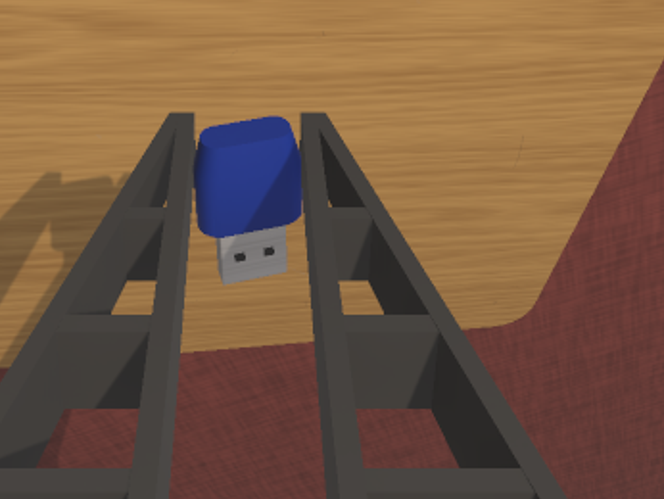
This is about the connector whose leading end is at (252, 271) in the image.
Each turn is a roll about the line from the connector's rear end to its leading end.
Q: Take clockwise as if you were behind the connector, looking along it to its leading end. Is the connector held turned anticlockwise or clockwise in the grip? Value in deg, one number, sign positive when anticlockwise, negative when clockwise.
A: 14

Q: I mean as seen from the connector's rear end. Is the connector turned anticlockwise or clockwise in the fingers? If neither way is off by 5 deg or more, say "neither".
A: anticlockwise

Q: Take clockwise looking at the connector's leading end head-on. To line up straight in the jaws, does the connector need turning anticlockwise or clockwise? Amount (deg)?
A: 14 deg anticlockwise
